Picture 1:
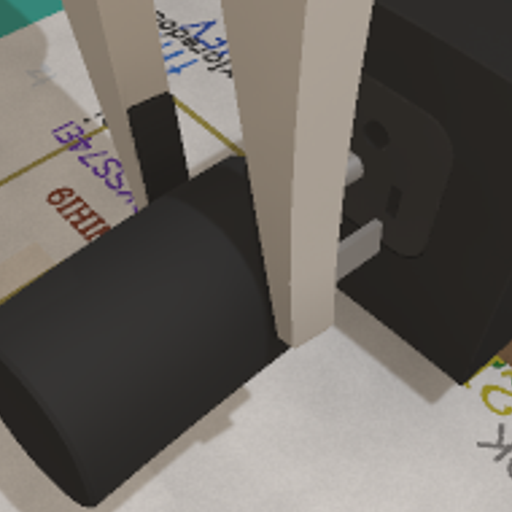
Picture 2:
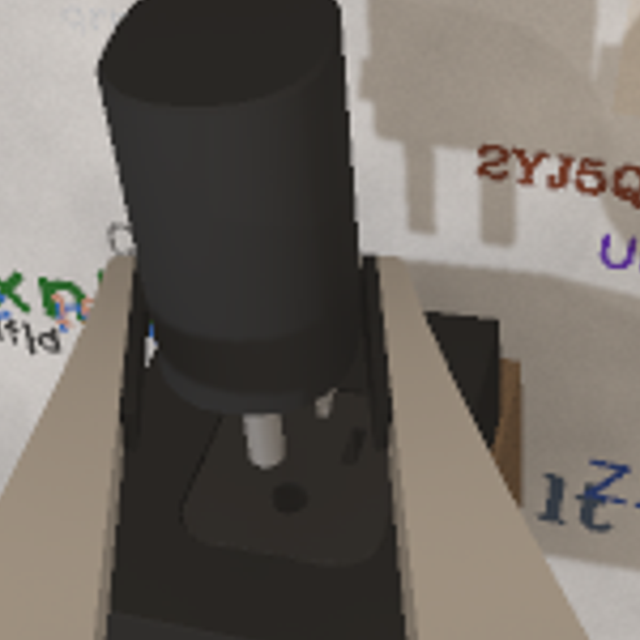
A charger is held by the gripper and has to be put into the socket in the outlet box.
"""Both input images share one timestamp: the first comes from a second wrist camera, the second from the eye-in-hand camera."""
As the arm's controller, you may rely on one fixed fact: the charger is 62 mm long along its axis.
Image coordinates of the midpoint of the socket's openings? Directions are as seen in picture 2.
(301, 466)
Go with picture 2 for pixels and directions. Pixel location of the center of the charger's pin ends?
(276, 424)
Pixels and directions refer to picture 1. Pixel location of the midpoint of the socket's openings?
(369, 160)
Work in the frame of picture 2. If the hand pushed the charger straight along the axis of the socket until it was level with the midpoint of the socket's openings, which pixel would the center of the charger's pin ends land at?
(282, 460)
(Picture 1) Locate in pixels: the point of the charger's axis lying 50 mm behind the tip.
(97, 367)
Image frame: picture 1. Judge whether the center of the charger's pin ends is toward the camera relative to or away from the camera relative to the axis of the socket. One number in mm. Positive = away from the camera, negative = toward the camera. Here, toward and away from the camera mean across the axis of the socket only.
-1.2
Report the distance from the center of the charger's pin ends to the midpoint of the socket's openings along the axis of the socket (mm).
7.6 mm
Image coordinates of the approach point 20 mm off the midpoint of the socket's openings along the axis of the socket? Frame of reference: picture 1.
(283, 216)
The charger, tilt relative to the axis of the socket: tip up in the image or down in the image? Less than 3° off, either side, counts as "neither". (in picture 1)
neither
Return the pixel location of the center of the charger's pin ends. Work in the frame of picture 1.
(351, 192)
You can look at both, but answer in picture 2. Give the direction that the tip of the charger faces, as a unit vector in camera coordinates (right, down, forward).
[0.11, 0.77, 0.63]
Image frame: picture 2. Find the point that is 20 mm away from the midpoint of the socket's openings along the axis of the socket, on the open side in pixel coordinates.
(285, 365)
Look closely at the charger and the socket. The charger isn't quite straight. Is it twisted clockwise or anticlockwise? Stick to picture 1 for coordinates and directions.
anticlockwise
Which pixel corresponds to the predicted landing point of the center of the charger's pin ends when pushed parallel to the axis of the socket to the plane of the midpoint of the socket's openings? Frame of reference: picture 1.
(382, 171)
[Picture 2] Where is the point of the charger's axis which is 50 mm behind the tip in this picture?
(233, 127)
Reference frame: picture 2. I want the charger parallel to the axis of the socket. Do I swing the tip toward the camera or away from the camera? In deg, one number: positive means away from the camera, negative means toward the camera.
0
